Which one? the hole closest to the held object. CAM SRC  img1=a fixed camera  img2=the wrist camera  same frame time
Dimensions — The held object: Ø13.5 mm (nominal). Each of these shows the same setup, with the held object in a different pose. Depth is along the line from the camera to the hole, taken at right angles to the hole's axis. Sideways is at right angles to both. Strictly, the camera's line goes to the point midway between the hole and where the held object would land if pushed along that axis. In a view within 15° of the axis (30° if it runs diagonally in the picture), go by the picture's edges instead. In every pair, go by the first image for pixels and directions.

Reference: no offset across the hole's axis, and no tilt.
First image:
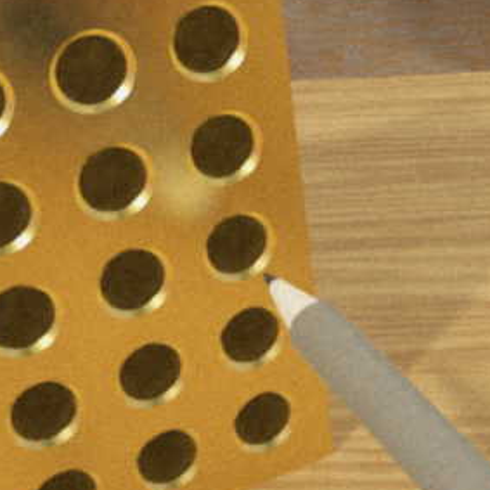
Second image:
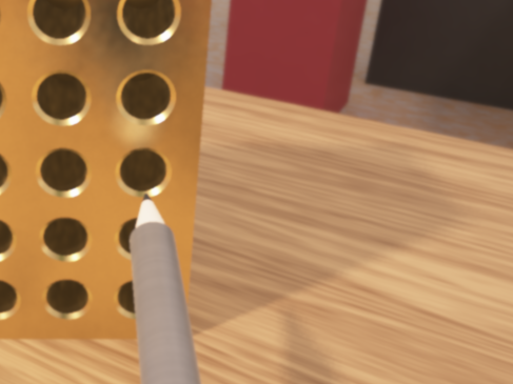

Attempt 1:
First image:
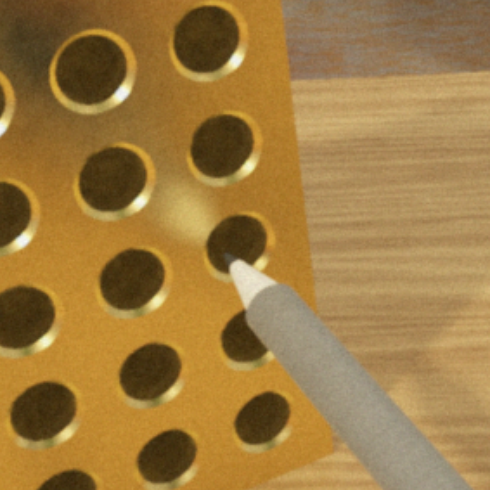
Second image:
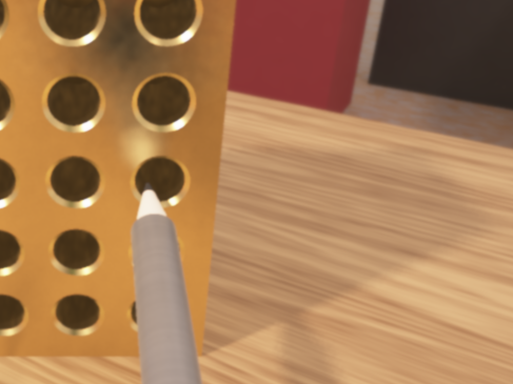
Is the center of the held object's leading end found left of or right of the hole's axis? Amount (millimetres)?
4 mm left
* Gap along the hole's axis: 1 mm
